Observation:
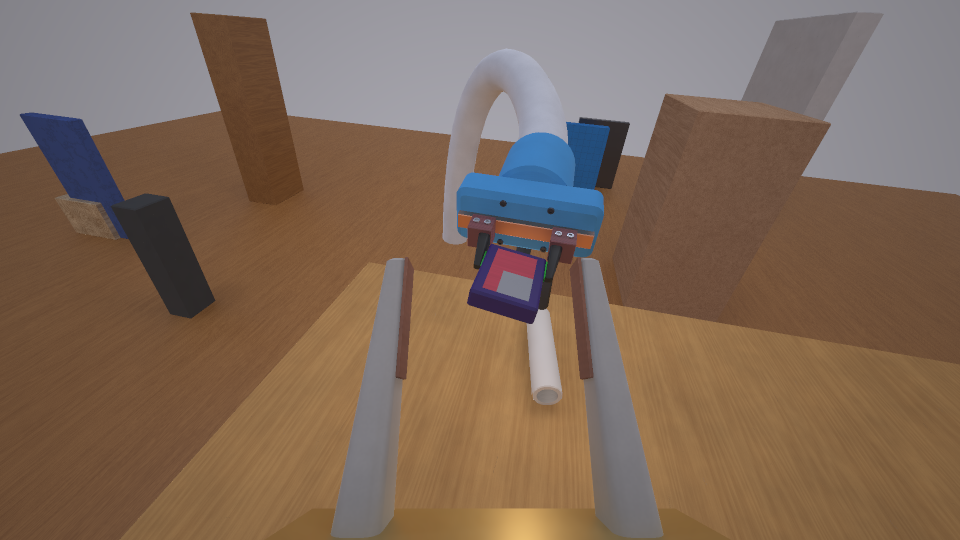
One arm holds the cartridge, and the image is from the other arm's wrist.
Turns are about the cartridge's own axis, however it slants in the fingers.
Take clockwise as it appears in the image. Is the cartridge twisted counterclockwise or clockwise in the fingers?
Clockwise
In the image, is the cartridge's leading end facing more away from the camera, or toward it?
Toward
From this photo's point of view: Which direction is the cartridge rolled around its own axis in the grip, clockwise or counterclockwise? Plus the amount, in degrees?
Clockwise, 7°
